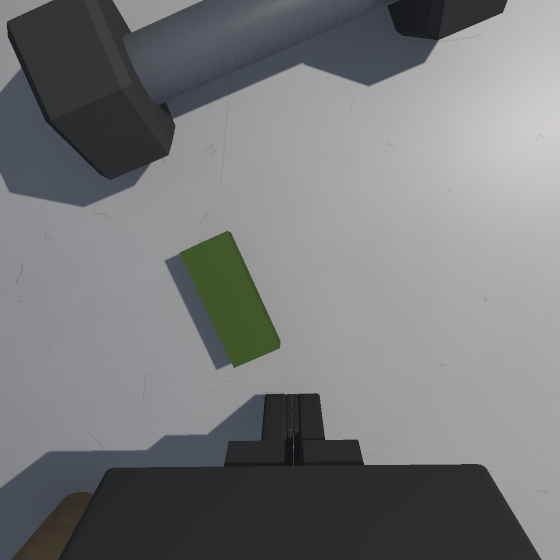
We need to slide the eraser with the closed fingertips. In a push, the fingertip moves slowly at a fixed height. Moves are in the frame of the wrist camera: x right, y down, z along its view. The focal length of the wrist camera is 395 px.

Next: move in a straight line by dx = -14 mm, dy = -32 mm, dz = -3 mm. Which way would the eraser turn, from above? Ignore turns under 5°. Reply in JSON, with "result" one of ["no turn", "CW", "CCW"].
{"result": "no turn"}
